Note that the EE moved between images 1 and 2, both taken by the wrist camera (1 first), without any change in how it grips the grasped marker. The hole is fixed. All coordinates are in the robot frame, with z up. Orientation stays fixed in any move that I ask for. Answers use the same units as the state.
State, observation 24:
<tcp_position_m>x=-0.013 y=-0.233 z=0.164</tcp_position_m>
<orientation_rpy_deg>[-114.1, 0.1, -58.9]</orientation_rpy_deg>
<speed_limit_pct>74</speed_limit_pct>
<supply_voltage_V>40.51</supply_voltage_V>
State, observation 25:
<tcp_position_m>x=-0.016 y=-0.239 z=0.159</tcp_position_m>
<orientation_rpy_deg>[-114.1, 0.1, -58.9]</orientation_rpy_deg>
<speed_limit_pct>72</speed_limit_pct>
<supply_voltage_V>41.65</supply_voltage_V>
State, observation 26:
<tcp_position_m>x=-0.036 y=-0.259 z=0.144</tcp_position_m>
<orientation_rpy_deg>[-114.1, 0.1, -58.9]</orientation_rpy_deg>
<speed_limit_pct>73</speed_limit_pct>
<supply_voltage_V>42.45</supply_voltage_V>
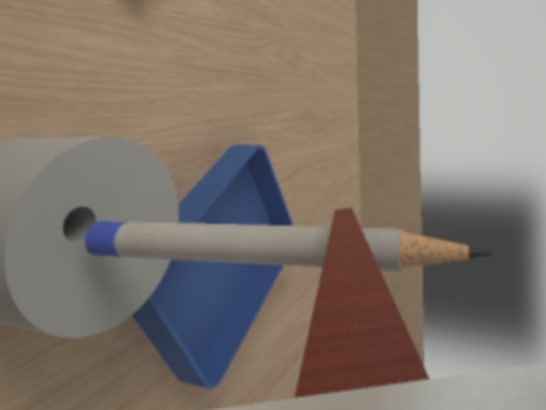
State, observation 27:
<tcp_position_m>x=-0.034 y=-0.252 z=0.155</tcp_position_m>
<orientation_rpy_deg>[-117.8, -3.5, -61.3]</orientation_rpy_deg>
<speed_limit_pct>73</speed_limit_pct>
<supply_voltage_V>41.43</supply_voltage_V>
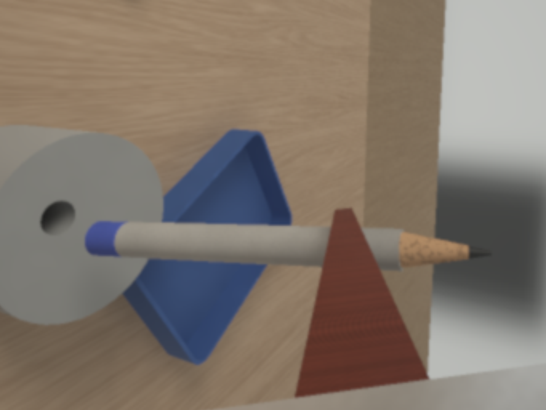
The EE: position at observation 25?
x=-0.016 y=-0.239 z=0.159

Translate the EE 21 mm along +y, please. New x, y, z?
x=-0.034 y=-0.231 z=0.155

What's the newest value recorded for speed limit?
73%
